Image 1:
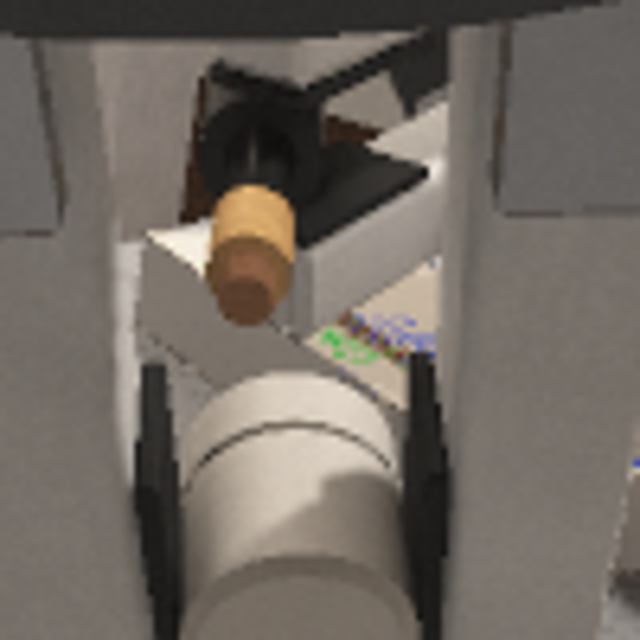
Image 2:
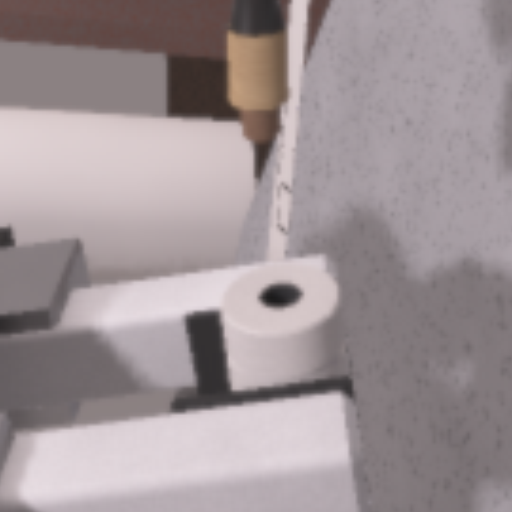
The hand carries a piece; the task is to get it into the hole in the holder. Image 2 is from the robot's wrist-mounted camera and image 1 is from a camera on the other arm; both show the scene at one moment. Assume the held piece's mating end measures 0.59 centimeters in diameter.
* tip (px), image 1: (245, 302)
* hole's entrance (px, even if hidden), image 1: (289, 457)
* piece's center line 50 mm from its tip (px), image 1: (265, 110)
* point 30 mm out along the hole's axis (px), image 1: (279, 274)
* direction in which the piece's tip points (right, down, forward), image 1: [-0.01, 0.66, -0.75]
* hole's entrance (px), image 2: (280, 295)
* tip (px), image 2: (261, 133)
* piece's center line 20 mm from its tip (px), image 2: (256, 9)
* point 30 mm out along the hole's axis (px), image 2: (258, 110)
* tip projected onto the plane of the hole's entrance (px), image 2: (279, 282)
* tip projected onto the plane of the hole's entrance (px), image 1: (249, 457)

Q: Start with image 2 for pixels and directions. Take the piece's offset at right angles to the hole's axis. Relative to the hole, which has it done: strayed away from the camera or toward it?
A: away

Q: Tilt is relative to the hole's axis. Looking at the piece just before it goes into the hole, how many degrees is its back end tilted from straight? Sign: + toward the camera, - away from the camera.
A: +4°

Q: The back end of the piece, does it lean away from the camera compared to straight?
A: No

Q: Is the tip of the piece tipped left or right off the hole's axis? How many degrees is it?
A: left, 4°

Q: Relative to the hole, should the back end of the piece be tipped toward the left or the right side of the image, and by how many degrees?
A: Toward the left side, 4 degrees
